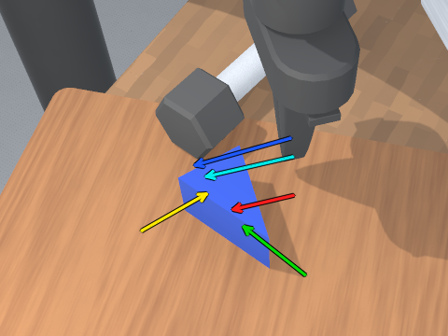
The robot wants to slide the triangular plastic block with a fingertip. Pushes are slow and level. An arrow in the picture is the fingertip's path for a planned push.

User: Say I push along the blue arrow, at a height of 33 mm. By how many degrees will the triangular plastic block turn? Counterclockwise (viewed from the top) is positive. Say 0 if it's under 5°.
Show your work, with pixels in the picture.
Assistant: The push goes from (290, 138) to (195, 165).
In the picture, it goes mostly left.
The center of mass is at (229, 202). Projected to the push's height, it's at (228, 191).
The push's line passes above the center of mass.
Pushing left, above the center of mass, turns it counterclockwise.
Answer: 51
